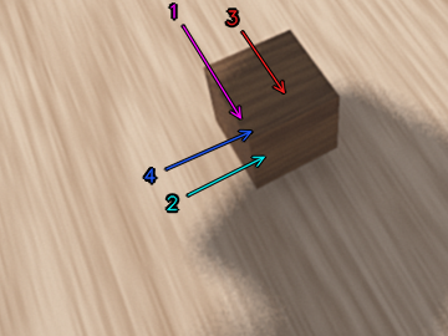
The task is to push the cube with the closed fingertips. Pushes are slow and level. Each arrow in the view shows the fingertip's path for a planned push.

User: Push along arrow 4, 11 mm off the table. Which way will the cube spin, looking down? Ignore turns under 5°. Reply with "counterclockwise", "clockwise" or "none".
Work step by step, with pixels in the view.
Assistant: The push goes from (166, 169) to (250, 131).
In the view, it goes mostly right.
The center of mass is at (273, 109). Projected to the push's height, it's at (274, 121).
The push's line passes through the center of mass.
Pushing right, through the center of mass, slides it with almost no turn.
Answer: none
